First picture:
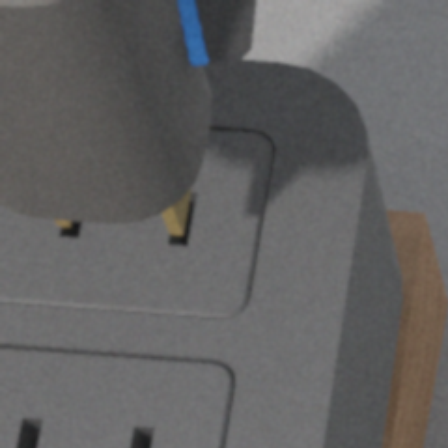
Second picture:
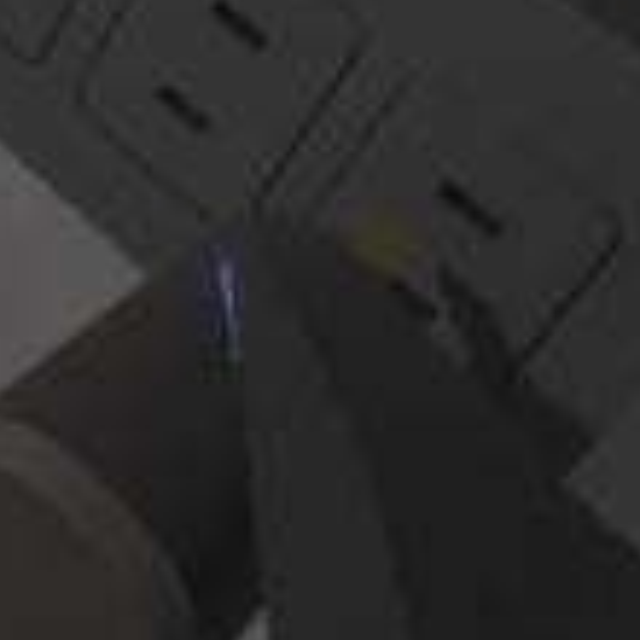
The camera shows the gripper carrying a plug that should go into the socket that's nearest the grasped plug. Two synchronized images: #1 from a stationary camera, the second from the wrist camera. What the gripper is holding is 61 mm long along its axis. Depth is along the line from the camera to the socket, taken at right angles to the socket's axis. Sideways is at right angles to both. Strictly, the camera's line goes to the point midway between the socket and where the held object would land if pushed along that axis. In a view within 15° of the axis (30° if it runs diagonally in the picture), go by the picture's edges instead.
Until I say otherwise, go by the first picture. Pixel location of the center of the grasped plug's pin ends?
x=125, y=207
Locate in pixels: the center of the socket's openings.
x=128, y=214
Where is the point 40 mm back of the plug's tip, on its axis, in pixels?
x=45, y=14
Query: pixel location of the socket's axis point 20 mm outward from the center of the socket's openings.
x=92, y=127
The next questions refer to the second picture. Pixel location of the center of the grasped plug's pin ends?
x=357, y=276
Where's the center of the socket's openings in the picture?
x=437, y=254
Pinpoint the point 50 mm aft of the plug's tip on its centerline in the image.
x=98, y=539
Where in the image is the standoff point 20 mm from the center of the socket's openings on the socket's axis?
x=366, y=332
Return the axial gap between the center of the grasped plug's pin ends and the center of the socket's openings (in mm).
9.7 mm
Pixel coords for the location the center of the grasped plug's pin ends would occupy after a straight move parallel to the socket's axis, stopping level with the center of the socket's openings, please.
x=391, y=241
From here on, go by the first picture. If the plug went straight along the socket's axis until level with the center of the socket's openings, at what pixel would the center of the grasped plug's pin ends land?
x=142, y=248
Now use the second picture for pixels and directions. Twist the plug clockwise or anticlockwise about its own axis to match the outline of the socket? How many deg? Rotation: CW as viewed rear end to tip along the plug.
0°
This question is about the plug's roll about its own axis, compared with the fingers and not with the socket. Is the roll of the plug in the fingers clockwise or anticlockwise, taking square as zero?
clockwise
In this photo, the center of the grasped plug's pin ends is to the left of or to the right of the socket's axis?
left
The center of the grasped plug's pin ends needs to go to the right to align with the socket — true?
yes
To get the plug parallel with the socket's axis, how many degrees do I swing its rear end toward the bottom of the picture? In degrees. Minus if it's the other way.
0
